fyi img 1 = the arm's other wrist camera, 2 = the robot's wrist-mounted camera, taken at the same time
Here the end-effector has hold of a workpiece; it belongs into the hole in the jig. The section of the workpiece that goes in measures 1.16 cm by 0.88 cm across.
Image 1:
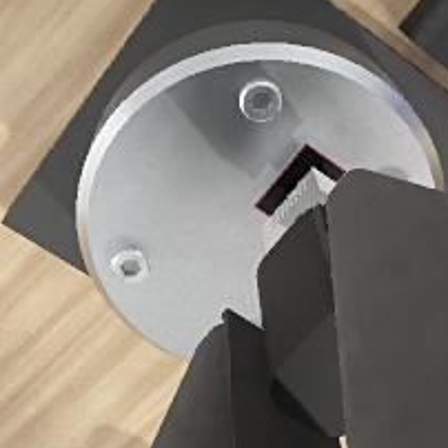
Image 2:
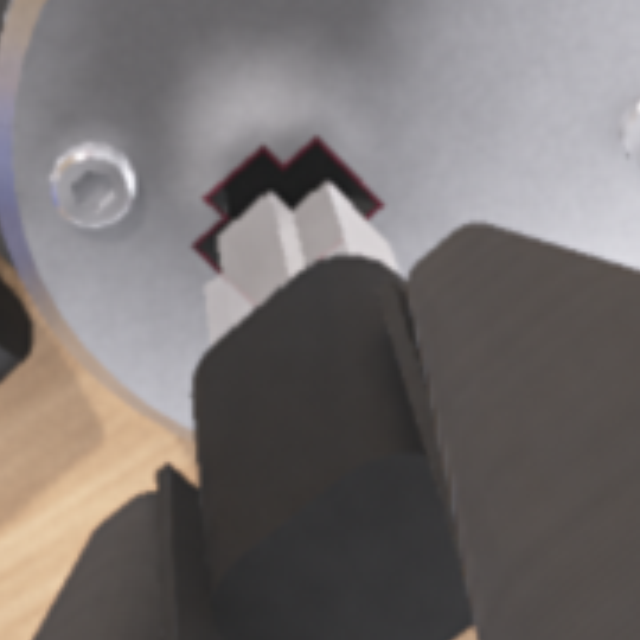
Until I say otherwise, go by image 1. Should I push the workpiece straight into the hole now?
Yes. It's lined up and straight, so push it straight in.
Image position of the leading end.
[305, 208]
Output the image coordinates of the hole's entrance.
[299, 189]
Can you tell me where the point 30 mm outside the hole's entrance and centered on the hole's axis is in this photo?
[327, 295]
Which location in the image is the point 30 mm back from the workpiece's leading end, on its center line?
[335, 328]
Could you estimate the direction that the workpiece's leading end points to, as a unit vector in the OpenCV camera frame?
[-0.01, -0.39, 0.92]
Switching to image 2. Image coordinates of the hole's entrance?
[287, 225]
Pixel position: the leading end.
[296, 263]
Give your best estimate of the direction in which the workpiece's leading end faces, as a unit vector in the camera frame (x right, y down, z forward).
[-0.02, -0.40, 0.92]
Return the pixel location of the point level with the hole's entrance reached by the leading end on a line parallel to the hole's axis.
[287, 225]
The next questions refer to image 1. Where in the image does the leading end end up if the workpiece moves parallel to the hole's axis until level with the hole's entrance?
[299, 189]
